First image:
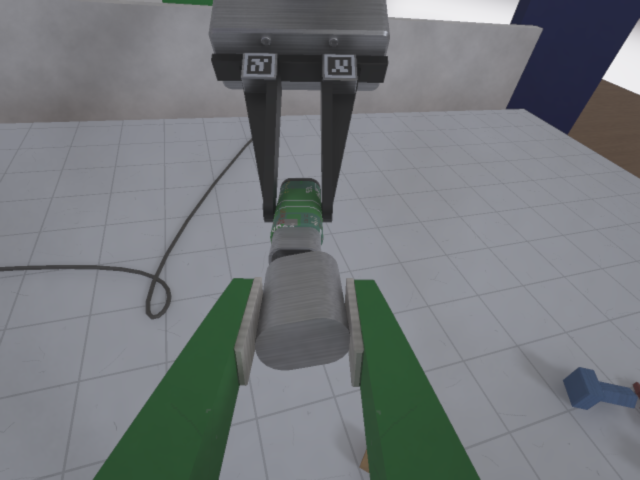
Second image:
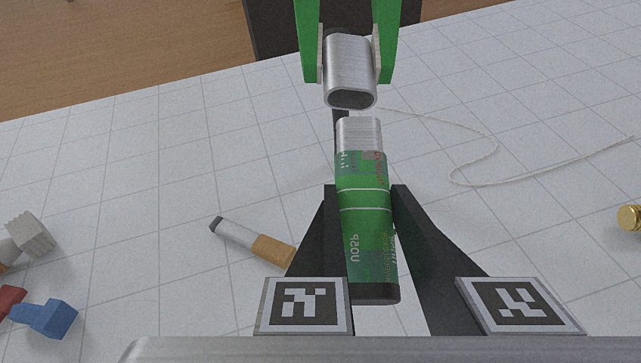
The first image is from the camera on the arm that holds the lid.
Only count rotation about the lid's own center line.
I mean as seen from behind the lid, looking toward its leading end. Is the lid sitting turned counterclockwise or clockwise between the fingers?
Counterclockwise
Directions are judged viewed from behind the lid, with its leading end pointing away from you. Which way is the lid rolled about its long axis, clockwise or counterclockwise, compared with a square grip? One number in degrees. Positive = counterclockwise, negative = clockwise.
+11
